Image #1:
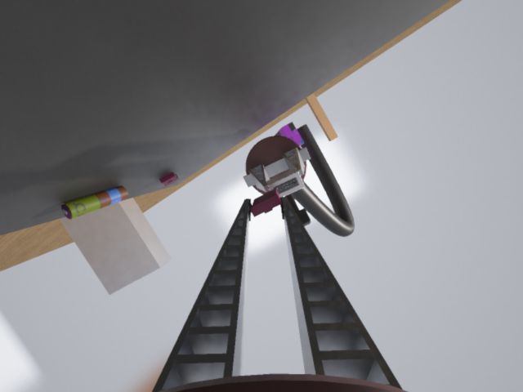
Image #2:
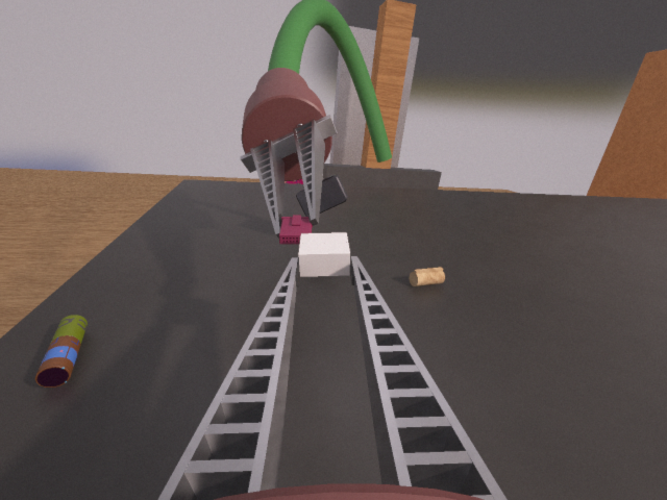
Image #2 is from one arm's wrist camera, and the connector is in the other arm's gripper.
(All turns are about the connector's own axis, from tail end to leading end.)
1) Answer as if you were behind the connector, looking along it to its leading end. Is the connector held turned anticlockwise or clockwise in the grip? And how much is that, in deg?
24.4° anticlockwise
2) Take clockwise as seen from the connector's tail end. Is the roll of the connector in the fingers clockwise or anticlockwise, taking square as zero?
Anticlockwise
